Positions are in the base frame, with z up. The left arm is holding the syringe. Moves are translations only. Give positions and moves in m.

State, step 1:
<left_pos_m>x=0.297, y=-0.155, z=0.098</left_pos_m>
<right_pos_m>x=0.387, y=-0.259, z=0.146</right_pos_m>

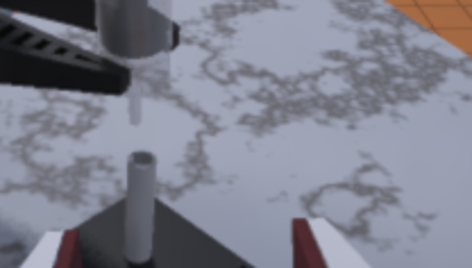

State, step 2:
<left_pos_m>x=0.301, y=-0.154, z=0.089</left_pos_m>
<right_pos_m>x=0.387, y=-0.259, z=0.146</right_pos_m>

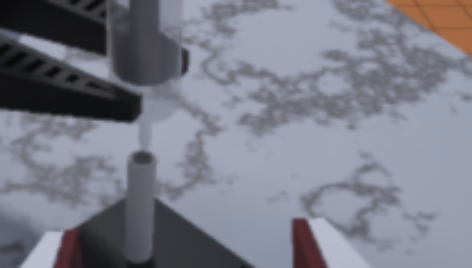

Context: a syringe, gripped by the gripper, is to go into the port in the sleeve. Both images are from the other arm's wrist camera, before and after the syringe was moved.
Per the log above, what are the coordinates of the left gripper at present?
x=0.301, y=-0.154, z=0.089
